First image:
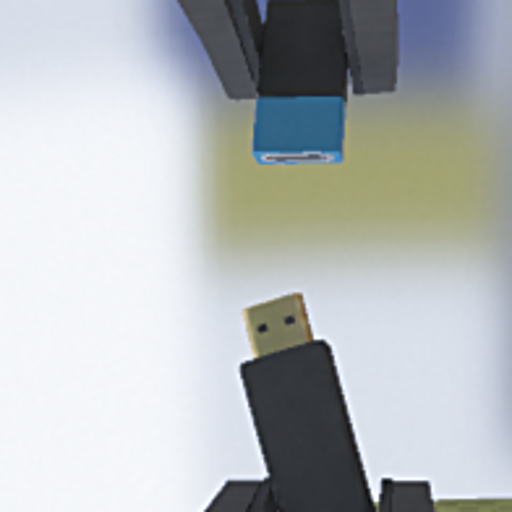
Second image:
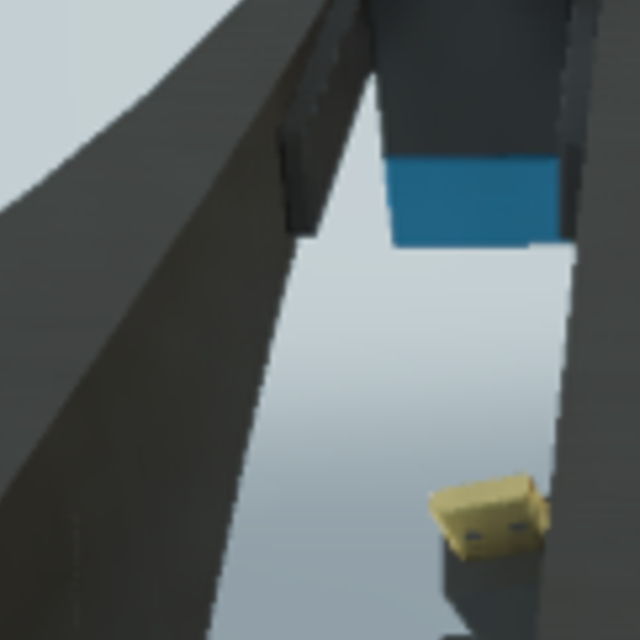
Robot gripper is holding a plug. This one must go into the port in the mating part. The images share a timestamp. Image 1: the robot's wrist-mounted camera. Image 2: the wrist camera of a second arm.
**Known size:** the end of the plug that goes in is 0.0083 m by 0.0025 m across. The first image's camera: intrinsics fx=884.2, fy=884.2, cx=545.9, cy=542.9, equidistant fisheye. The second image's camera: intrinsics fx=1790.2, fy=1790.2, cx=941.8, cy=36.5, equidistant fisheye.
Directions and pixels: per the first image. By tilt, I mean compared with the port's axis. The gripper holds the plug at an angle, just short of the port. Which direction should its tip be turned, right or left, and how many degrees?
Right, 16 degrees
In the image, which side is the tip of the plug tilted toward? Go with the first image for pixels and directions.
Left
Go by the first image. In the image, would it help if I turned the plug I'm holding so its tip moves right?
Yes
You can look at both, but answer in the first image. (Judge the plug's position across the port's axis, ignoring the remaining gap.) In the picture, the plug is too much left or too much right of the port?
Too much left
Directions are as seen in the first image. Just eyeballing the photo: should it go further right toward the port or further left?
It should go further right.
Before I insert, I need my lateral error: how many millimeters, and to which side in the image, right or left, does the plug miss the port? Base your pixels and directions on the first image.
3 mm, left
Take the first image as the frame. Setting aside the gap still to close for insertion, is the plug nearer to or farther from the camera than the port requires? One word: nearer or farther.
nearer
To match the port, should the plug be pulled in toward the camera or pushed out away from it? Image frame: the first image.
Pushed out
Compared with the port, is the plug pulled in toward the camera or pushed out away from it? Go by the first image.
Pulled in
